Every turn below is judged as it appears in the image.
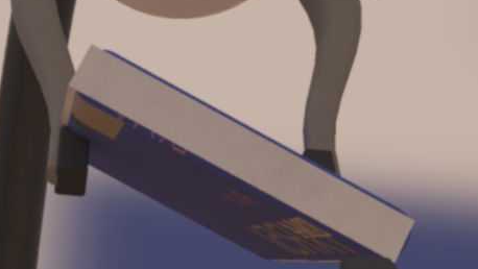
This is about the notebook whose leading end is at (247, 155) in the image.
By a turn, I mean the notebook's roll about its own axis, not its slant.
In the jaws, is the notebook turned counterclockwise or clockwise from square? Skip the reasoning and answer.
clockwise
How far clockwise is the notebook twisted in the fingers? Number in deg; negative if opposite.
23
